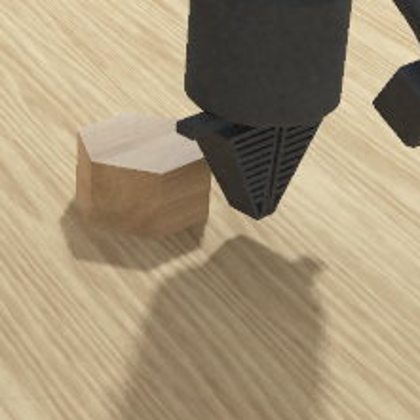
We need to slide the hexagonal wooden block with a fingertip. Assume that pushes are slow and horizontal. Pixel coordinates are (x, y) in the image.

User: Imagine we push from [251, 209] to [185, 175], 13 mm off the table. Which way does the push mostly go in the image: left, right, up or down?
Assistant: left

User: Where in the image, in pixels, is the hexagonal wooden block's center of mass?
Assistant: [143, 174]

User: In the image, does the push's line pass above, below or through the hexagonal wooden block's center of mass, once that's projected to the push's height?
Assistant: Above it

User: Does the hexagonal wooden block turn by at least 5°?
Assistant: Yes
